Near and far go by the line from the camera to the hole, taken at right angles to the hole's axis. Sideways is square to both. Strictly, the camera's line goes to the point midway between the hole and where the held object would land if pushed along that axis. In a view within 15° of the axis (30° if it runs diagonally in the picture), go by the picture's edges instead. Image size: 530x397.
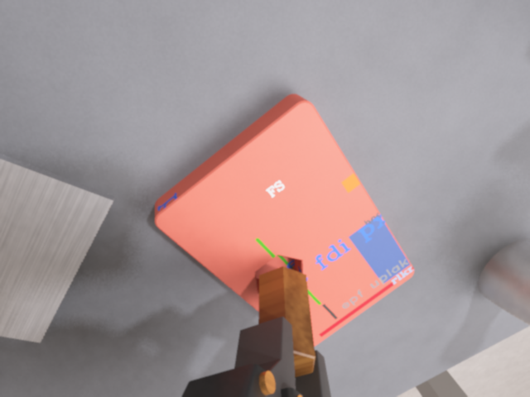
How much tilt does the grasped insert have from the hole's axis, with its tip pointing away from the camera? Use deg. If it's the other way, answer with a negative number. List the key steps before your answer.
Tip at x=282, y=282
10 mm back along its center line: x=283, y=305
If it were straight, that would be at x=291, y=300
The difference has a component of 1.7 px farther from the camera
At about 1.93 px/mm, that's 1.7 / 1.93 = 0.9 mm
Its back end leans asin(0.9 / 10) = 5° that way, so its tip points closer to the camera
Answer: -5

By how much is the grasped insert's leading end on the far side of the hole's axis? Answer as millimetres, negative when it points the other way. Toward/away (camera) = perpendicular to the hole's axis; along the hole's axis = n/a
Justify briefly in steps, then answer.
Tip at x=282, y=282, hole at x=279, y=276
Gap along the axis ≈ 3.2 mm
Pushed straight in, it lands at x=279, y=276
Its miss has a component of 0.1 px closer to the camera
Scale that way ≈ 1.88 px/mm
Offset = 0.1 / 1.88 = 0.1 mm
Answer: -0.1

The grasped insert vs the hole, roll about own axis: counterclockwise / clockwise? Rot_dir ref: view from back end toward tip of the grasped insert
clockwise

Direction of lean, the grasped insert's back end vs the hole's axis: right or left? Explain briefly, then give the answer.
Tip at x=282, y=282
10 mm back along its center line: x=283, y=305
If it were straight, that would be at x=291, y=300
The difference has a component of 8.8 px left
At about 2.81 px/mm, that's 8.8 / 2.81 = 3.1 mm
Its back end leans asin(3.1 / 10) = 18° that way, so its tip points right
Answer: left
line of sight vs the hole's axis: 45°
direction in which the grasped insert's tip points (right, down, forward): [0.00, -0.64, 0.77]
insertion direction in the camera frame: [-0.27, -0.46, 0.84]
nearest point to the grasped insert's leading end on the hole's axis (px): x=282, y=282
